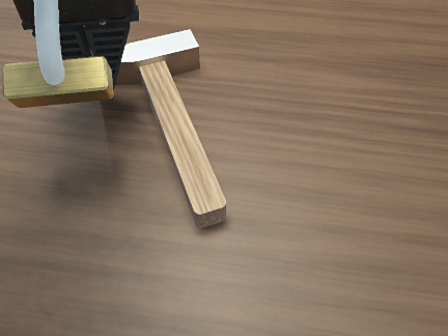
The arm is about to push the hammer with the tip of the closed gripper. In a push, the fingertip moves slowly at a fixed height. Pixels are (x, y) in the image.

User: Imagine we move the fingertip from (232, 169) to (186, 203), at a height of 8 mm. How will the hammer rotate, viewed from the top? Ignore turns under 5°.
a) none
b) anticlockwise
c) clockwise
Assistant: c
